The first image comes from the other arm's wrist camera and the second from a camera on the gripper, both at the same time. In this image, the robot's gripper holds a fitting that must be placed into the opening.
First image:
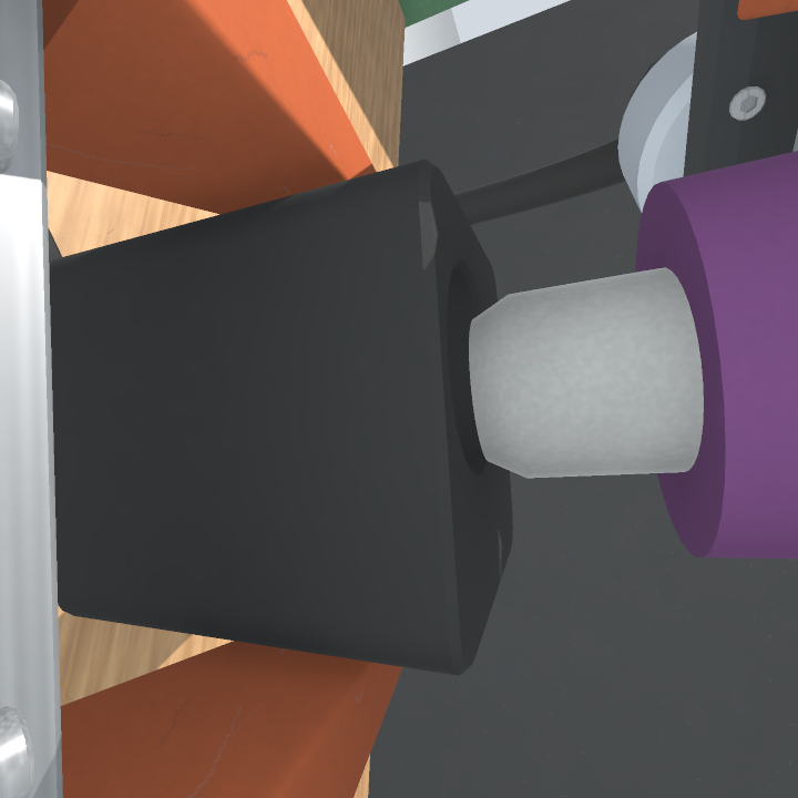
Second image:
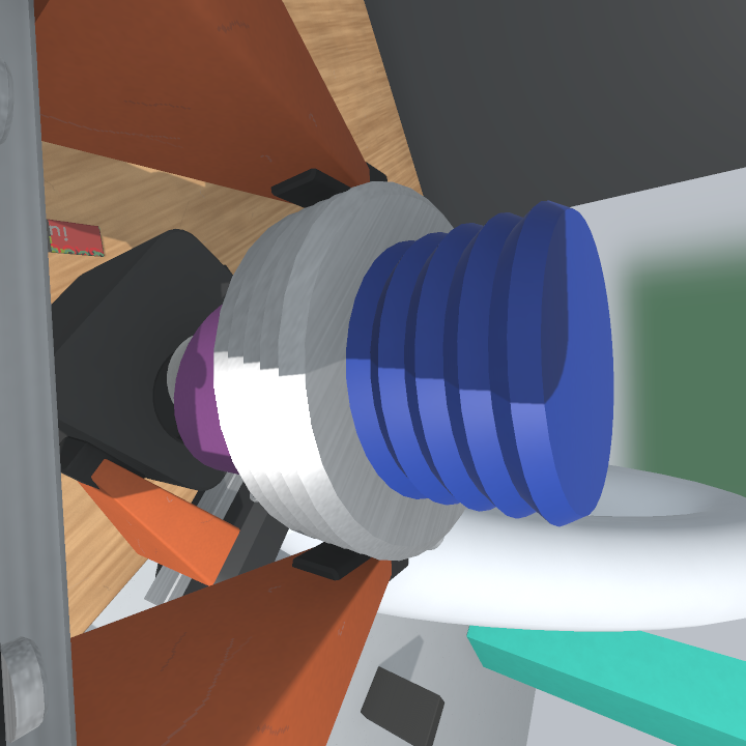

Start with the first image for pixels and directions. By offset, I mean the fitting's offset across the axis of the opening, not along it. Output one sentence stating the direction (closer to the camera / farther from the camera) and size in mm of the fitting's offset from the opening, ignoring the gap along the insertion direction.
The fitting is 2.7 mm farther from the camera.

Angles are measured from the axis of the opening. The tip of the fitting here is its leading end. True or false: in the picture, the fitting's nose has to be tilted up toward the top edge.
True

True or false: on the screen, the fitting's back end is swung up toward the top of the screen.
True

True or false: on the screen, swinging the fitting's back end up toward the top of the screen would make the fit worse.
True

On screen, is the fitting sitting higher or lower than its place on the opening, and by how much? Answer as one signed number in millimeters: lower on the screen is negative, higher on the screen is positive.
-3.1 mm

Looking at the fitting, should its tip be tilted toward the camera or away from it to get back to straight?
away

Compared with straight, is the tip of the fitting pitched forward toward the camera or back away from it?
The tip is pitched forward toward the camera.
